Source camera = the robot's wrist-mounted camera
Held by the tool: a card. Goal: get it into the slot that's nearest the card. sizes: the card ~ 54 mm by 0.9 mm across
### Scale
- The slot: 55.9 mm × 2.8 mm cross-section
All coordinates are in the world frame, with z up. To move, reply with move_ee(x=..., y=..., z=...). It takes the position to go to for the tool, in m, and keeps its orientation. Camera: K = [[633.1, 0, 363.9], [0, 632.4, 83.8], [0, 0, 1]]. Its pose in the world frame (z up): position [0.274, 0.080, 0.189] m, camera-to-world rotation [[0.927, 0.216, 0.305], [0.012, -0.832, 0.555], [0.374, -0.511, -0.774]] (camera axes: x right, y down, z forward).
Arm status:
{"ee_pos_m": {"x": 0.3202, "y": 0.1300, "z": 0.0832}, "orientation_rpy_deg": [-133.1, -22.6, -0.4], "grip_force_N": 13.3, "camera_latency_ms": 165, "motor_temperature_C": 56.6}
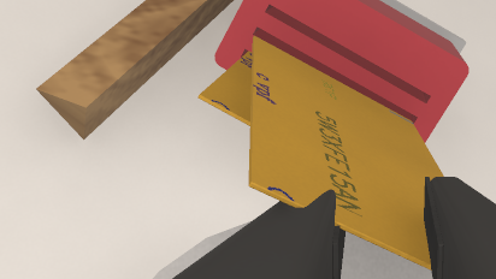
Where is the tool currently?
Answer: {"x": 0.3202, "y": 0.1300, "z": 0.0832}
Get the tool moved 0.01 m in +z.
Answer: move_ee(x=0.3202, y=0.1300, z=0.0932)
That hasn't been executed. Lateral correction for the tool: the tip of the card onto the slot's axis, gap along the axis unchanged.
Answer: move_ee(x=0.3200, y=0.1299, z=0.0829)
